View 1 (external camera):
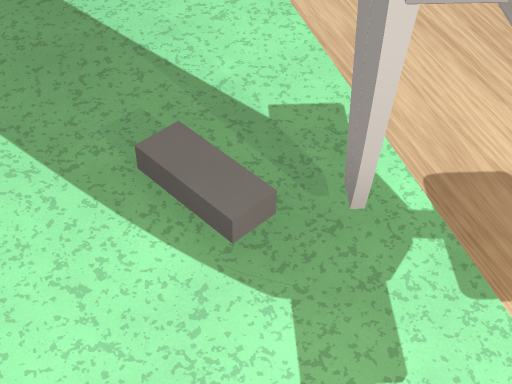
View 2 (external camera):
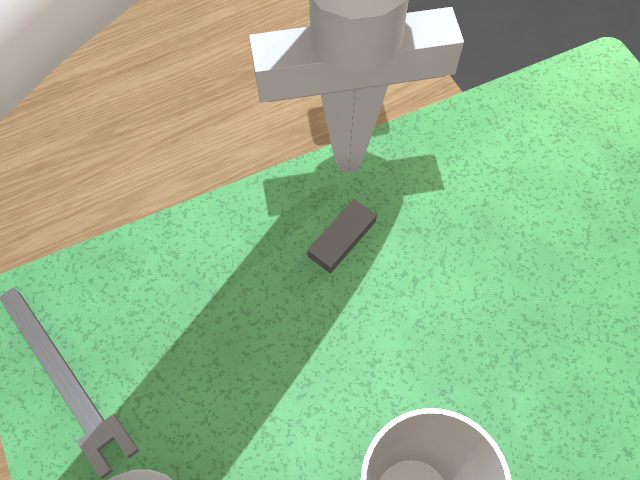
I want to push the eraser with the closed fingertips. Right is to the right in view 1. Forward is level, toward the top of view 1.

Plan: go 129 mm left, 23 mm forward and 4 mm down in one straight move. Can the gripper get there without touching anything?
No
